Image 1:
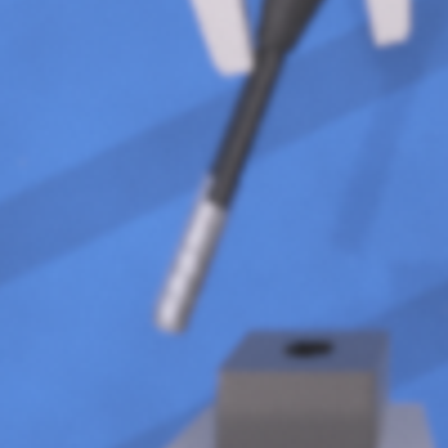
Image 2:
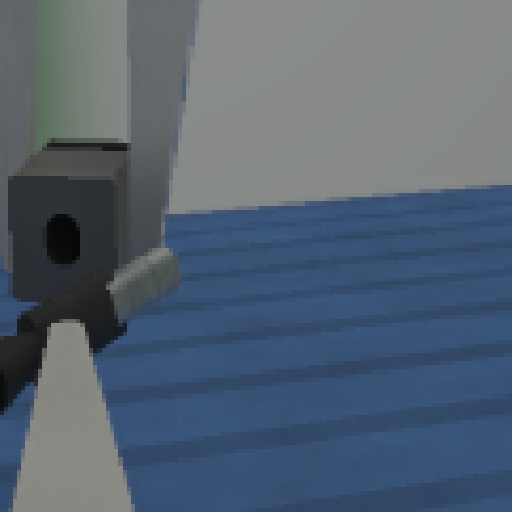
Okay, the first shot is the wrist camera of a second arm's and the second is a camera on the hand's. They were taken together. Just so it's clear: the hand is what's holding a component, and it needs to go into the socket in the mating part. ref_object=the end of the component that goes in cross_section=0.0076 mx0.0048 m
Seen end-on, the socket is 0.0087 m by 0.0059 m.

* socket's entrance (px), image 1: [308, 348]
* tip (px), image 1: [168, 322]
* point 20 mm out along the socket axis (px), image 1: [311, 185]
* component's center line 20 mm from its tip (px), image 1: [225, 172]
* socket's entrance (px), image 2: [62, 240]
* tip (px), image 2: [167, 268]
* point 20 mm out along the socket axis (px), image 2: [28, 285]
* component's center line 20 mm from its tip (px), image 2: [99, 309]
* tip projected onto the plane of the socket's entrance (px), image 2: [169, 262]
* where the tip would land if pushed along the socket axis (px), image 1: [168, 343]

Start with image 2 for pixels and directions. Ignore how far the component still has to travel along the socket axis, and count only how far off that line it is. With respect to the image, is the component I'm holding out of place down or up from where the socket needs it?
down

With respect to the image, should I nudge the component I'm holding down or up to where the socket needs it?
up

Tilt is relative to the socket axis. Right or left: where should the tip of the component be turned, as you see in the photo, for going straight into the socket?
left

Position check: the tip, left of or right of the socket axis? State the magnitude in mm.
18.5 mm right

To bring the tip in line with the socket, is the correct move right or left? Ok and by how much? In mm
18.5 mm left

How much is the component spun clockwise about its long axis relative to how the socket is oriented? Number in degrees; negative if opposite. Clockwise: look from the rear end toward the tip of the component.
-17

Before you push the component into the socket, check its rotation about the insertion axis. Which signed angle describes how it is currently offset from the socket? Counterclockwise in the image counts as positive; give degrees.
+17°

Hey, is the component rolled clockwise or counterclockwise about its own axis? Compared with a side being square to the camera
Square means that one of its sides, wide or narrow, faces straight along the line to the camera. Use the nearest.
clockwise

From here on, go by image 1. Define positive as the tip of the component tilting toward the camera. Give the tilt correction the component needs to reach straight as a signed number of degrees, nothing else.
5

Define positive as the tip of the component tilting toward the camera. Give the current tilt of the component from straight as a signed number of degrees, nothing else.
-5
